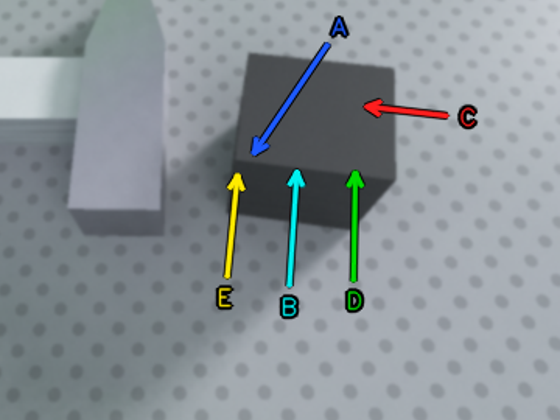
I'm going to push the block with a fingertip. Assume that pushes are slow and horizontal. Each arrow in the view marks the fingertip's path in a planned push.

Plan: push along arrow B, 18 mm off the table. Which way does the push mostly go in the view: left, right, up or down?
up

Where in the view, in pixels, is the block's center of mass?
(303, 146)

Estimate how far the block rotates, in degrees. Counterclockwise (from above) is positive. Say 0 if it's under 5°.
0
